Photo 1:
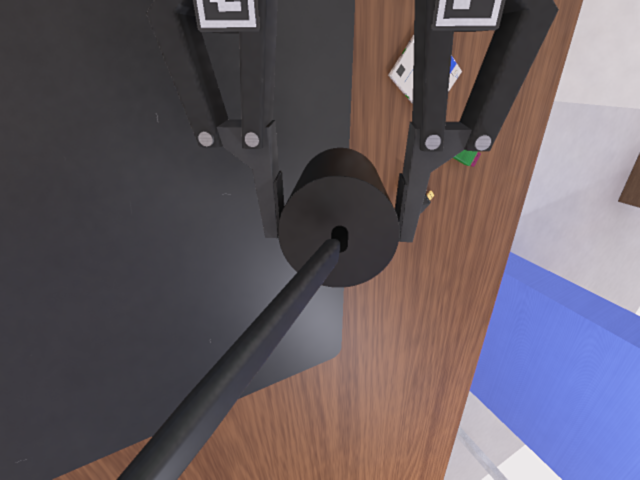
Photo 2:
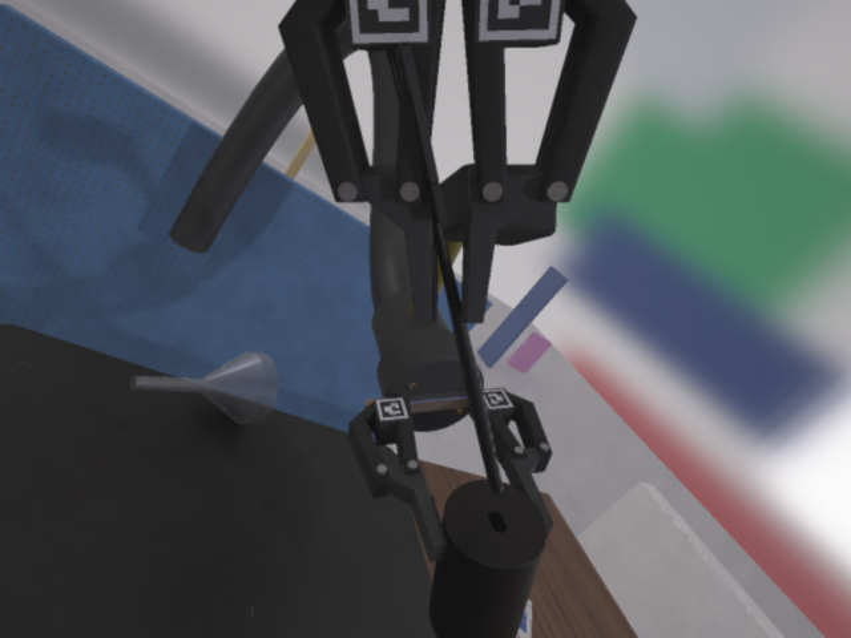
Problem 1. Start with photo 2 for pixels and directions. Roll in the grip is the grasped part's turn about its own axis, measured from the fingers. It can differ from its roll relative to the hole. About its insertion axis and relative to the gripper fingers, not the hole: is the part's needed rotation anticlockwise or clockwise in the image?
clockwise

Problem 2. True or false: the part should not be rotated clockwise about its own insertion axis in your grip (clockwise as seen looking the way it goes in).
False

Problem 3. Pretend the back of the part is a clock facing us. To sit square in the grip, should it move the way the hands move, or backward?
It should move the way the hands move, 18°.

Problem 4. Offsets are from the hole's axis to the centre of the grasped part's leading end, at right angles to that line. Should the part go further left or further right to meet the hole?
right

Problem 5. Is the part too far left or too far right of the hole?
left

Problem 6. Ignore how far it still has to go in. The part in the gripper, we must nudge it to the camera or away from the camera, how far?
To the camera, 2.6 mm.

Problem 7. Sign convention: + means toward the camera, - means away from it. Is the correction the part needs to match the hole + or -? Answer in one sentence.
The correction is +.

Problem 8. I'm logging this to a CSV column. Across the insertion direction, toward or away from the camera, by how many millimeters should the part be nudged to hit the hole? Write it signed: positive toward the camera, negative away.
2.6

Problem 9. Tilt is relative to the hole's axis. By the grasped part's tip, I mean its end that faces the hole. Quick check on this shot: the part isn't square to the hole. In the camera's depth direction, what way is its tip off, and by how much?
Away from the camera, 15°

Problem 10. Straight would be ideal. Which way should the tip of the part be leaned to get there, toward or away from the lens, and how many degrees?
Toward the lens, 15°

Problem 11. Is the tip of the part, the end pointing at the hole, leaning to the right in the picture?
Yes

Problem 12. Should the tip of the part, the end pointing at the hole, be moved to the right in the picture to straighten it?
No

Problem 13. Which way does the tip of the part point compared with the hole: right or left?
Right
